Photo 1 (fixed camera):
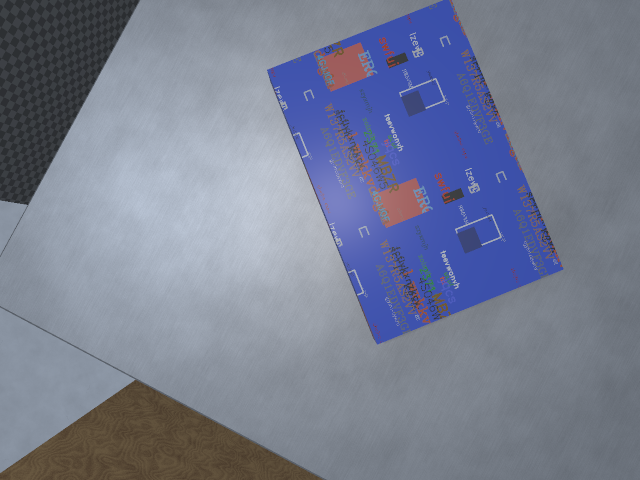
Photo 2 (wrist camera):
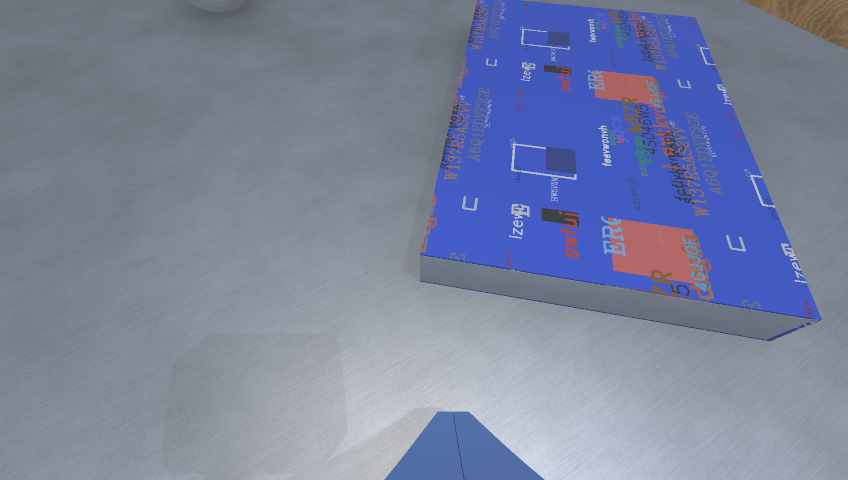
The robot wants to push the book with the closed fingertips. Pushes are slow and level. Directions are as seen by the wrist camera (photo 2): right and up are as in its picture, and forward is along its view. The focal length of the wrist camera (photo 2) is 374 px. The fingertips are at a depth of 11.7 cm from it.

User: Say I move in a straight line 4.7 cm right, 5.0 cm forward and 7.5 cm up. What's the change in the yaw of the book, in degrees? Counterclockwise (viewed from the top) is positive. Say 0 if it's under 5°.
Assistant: 0
